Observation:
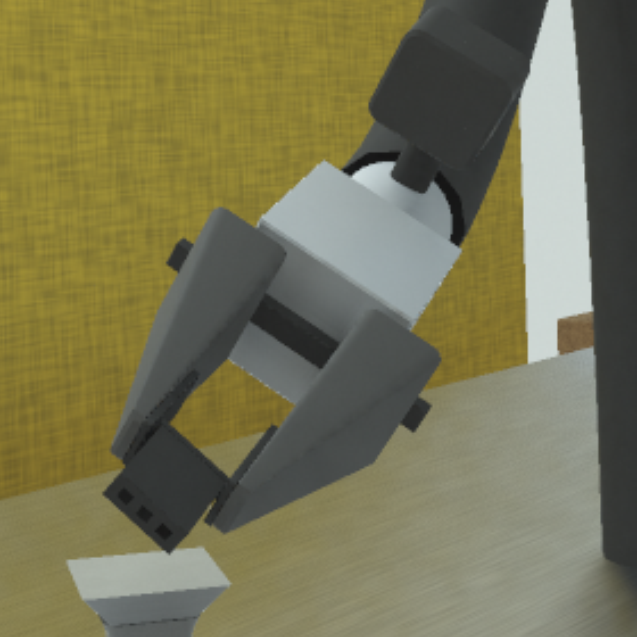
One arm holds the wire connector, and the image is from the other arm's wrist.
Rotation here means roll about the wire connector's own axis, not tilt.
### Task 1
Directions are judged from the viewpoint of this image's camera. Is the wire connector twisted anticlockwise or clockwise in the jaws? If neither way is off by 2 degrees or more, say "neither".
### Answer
Clockwise

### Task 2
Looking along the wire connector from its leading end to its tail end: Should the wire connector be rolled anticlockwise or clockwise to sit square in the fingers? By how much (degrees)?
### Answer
9 degrees anticlockwise

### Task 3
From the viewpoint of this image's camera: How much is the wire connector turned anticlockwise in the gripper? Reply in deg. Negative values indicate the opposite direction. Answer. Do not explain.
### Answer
-9
